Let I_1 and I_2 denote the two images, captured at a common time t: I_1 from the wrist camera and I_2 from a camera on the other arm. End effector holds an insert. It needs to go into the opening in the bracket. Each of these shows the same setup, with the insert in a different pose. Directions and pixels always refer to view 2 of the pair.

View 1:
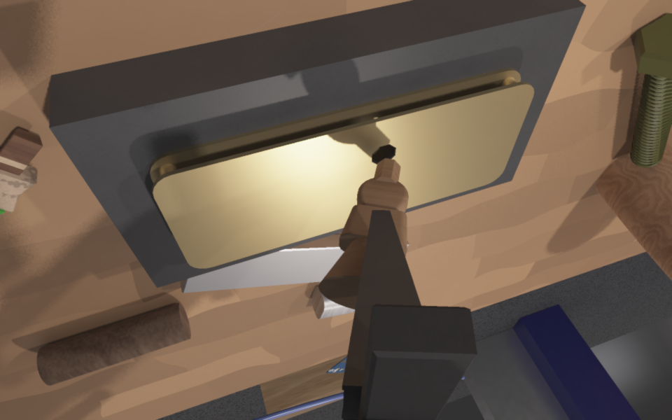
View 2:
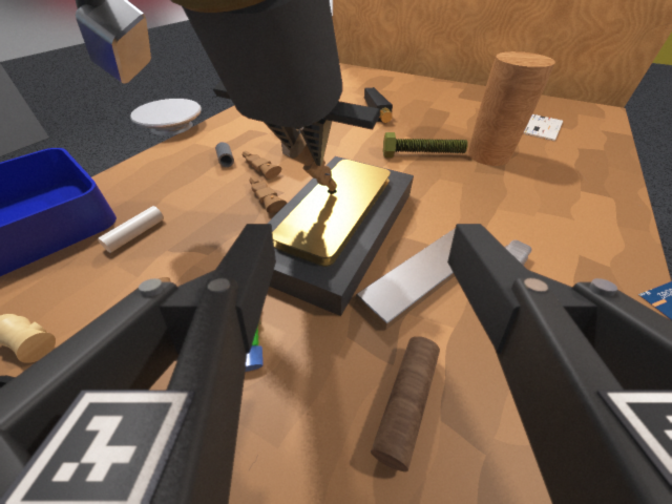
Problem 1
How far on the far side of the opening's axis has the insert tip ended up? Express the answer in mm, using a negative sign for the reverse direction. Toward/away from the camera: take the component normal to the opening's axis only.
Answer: -1
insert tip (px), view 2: (333, 186)
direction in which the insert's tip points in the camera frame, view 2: [0.43, 0.34, 0.84]

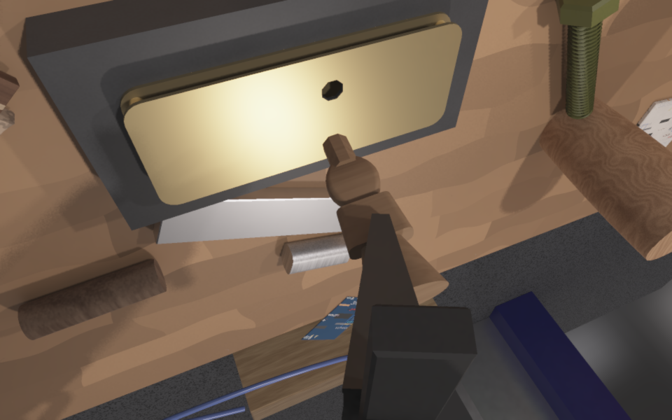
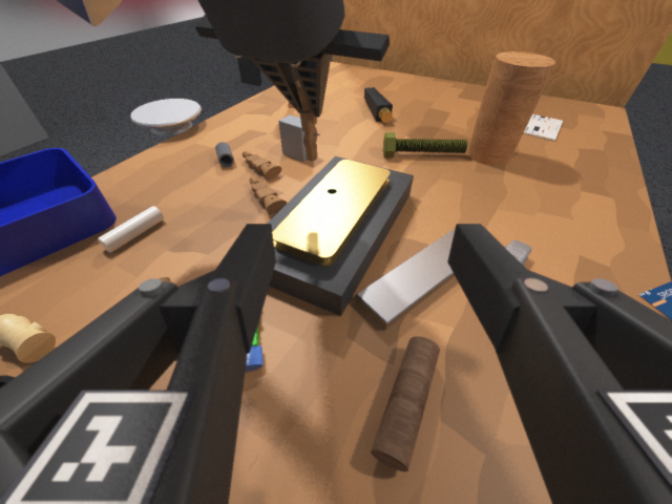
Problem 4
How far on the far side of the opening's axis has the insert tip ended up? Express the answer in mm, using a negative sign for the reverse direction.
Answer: -8
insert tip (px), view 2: (312, 158)
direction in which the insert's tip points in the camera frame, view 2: [0.01, 0.64, 0.77]

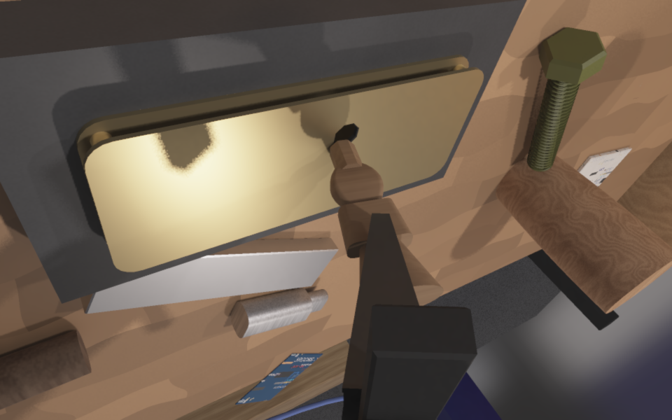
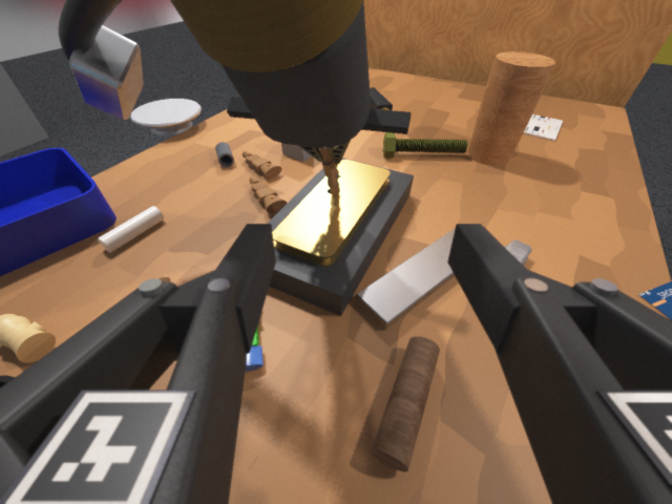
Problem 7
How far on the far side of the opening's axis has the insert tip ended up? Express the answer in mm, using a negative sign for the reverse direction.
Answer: -3
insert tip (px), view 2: (335, 192)
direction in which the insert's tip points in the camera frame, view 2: [0.11, 0.51, 0.86]

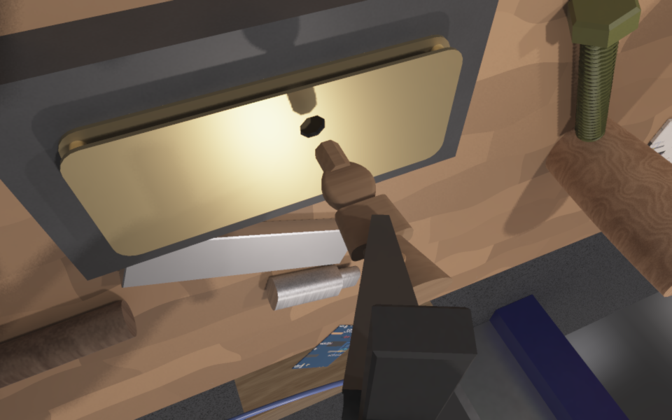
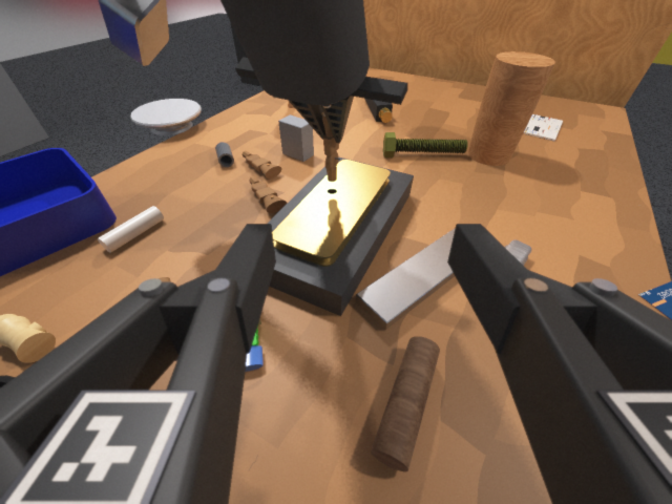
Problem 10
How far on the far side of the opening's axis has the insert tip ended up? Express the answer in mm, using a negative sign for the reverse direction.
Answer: 0
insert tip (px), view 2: (332, 179)
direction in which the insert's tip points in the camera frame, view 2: [0.00, 0.70, 0.71]

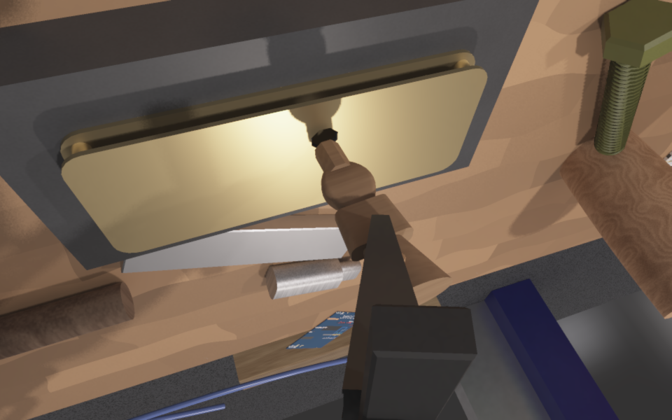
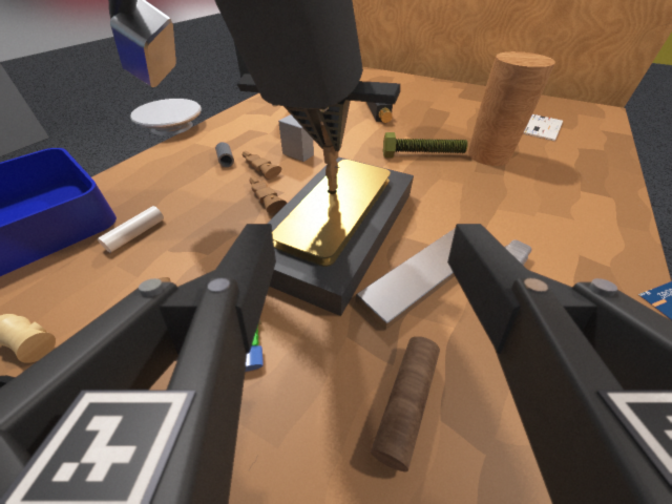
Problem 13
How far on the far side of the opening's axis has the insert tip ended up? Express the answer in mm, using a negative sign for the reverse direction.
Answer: -1
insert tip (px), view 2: (333, 188)
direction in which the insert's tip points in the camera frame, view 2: [0.04, 0.77, 0.64]

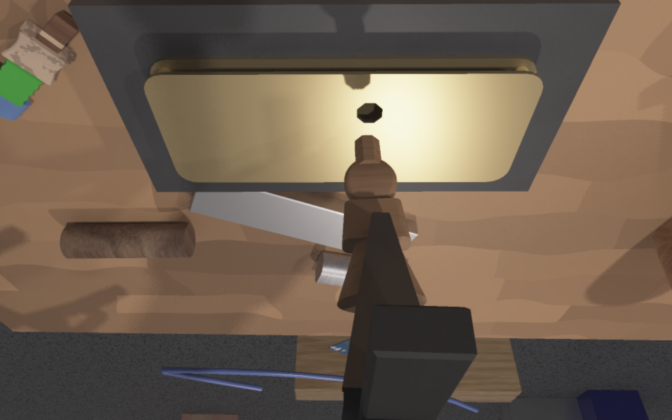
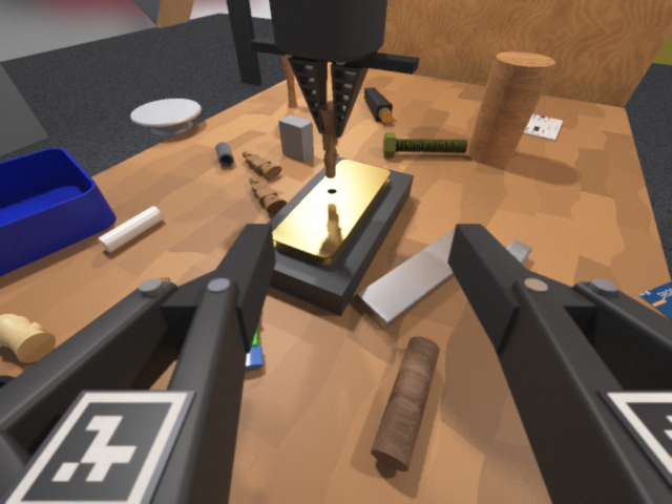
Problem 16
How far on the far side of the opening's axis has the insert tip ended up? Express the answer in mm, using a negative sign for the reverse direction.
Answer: -1
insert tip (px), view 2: (330, 176)
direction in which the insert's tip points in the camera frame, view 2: [-0.01, 0.72, 0.69]
